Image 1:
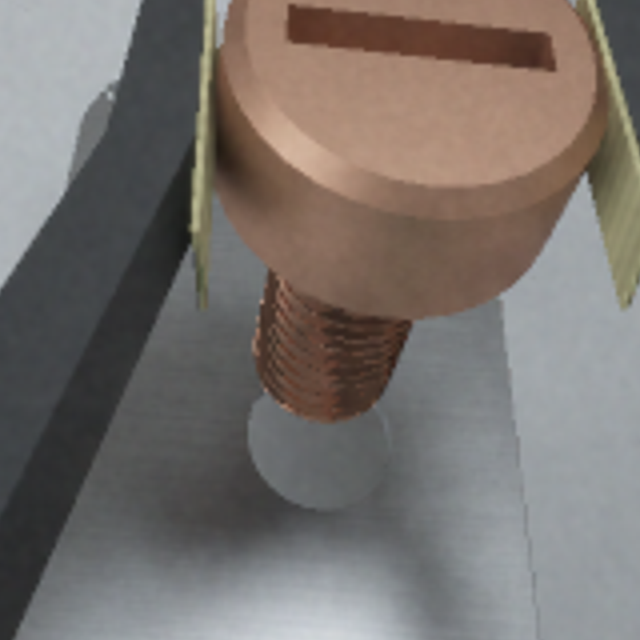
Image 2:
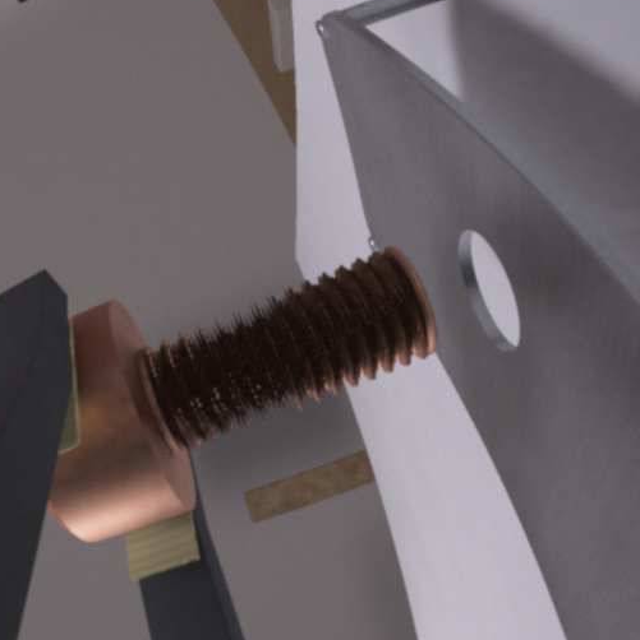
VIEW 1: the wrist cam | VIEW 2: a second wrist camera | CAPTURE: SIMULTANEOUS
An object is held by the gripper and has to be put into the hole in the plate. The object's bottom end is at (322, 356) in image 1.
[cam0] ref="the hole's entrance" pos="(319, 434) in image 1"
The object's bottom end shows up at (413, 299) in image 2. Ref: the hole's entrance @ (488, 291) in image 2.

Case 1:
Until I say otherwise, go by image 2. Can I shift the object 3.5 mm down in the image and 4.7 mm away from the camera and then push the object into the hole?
Not yet. That move goes the wrong way. Shift the object 3.5 mm down in the image and 4.7 mm towards the camera. Then guide it straight in.
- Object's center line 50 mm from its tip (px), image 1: (388, 142)
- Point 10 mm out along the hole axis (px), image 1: (330, 402)
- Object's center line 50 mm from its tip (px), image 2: (140, 409)
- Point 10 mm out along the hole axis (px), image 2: (436, 313)
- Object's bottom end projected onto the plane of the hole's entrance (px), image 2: (471, 275)
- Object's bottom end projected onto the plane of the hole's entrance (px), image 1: (311, 395)
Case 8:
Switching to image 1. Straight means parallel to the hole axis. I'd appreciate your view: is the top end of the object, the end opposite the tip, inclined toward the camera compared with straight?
Yes
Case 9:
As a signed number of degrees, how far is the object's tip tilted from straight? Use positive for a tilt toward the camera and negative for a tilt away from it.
-2°
